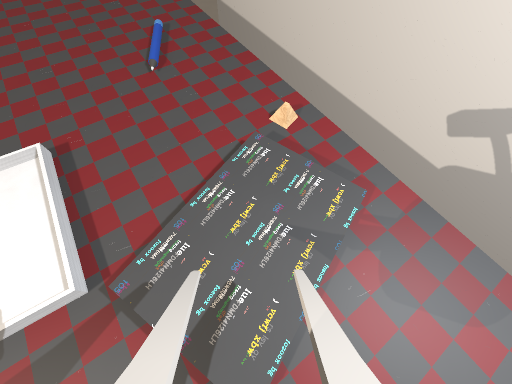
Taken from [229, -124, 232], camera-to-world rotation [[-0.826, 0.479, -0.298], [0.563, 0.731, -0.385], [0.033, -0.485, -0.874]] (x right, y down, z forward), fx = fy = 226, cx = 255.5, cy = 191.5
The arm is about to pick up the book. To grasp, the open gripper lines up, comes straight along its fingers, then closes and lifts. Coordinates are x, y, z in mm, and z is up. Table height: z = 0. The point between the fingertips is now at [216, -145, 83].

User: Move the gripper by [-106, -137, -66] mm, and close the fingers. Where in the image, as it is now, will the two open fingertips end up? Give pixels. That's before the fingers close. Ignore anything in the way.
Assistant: [234, 137] and [281, 138]

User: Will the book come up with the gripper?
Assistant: No.

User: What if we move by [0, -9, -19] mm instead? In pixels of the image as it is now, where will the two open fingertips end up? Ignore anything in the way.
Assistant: [199, 267] and [281, 265]

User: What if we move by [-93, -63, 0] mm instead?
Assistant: [263, 145] and [331, 145]

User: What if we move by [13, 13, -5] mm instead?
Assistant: [192, 305] and [289, 303]

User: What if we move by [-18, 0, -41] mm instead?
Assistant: [229, 268] and [301, 267]
